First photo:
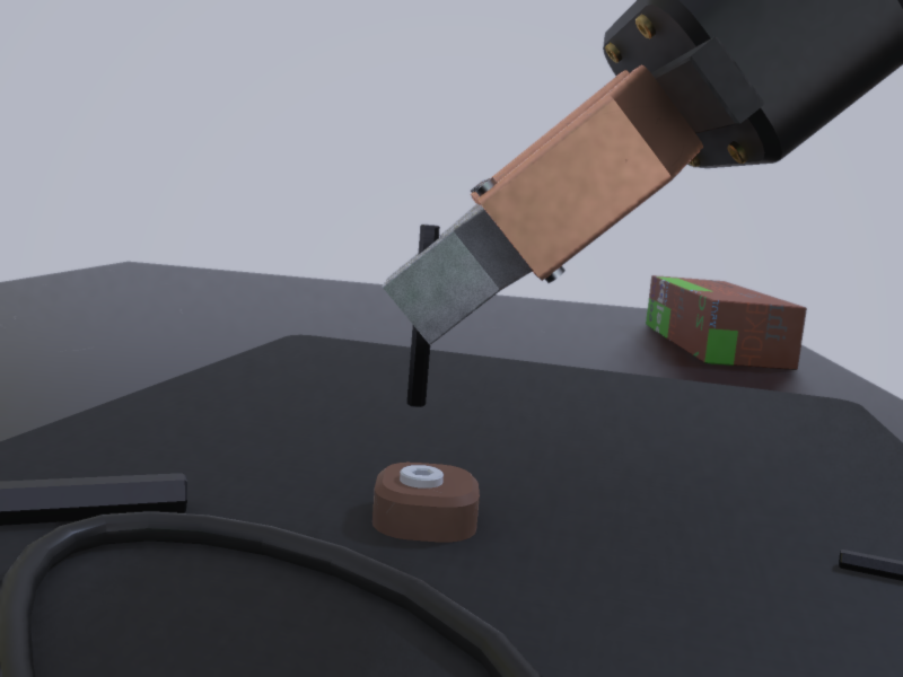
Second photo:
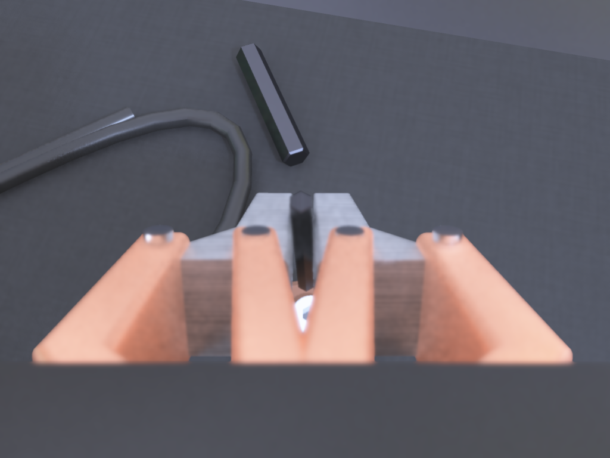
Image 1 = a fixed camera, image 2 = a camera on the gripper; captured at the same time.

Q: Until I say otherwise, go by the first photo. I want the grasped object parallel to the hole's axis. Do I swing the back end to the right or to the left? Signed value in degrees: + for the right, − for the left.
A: 0

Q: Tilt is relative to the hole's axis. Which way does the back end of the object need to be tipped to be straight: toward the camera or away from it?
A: The back end needs to be tipped away from the camera.

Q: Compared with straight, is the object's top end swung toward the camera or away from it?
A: The top end is swung toward the camera.

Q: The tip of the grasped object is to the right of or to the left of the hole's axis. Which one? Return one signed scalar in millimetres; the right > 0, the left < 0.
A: -2.6

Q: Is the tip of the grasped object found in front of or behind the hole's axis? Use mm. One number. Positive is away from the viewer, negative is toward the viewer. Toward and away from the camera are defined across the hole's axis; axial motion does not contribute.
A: -1.3

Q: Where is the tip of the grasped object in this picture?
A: (416, 405)

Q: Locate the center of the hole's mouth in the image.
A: (421, 471)

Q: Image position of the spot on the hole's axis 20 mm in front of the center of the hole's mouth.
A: (428, 391)

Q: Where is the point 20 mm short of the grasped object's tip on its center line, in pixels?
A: (422, 322)

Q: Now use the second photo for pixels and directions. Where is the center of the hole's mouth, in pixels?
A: (310, 313)

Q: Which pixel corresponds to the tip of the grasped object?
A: (306, 283)

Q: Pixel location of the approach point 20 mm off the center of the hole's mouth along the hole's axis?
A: (312, 288)

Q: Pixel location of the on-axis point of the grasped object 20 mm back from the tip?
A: (304, 251)

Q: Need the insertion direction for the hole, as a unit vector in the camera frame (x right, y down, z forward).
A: [0.00, 0.43, 0.90]

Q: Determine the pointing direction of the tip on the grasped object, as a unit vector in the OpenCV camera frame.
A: [0.03, 0.43, 0.90]

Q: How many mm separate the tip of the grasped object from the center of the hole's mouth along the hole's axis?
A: 16.7 mm

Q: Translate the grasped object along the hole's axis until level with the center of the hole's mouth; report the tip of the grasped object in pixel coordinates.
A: (305, 304)

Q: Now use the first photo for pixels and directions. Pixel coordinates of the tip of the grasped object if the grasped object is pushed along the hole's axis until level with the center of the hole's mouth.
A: (411, 472)

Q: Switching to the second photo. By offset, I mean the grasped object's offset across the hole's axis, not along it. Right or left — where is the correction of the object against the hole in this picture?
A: Right

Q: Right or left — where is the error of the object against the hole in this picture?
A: Left
